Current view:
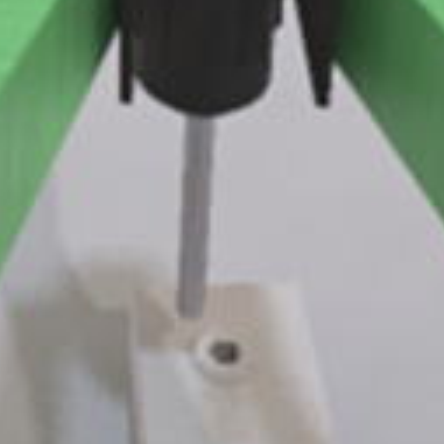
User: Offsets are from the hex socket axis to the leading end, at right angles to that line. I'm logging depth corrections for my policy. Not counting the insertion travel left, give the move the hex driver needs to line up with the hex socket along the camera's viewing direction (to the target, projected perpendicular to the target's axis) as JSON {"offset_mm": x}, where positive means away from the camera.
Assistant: {"offset_mm": -1}

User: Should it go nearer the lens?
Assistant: Yes

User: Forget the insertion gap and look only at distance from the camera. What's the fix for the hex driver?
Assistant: Move it toward the camera.

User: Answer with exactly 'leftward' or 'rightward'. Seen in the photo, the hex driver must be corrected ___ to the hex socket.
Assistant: rightward

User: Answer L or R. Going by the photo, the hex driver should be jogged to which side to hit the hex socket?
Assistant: R
